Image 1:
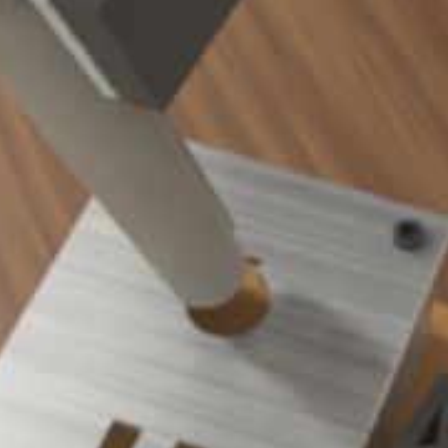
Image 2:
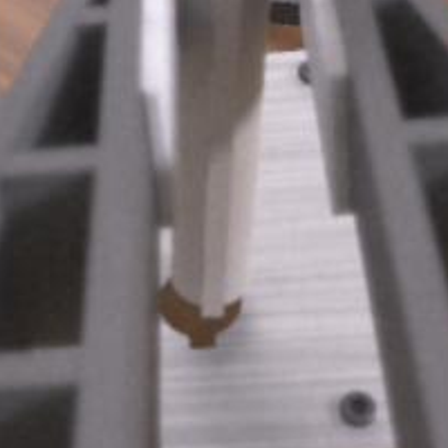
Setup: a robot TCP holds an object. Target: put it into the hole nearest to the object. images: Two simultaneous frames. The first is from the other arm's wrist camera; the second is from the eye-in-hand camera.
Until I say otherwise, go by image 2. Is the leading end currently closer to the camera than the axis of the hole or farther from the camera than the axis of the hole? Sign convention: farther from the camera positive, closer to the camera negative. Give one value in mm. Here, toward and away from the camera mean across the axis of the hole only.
-0.2
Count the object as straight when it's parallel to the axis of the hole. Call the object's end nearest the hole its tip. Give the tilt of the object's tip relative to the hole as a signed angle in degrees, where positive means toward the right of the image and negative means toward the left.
-7°
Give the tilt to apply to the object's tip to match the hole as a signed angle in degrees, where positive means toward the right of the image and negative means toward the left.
+7°
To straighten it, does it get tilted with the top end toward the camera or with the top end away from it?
Top toward
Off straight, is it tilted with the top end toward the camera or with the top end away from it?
Top away
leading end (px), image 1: (208, 272)
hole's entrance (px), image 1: (228, 299)
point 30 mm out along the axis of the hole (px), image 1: (186, 150)
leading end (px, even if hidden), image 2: (209, 278)
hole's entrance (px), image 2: (200, 300)
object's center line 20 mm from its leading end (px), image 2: (214, 173)
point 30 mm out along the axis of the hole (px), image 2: (180, 174)
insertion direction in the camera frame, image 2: [0.15, 0.66, 0.74]
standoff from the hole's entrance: 5.7 mm
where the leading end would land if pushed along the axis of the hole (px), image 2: (212, 299)
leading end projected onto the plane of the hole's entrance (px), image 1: (215, 296)
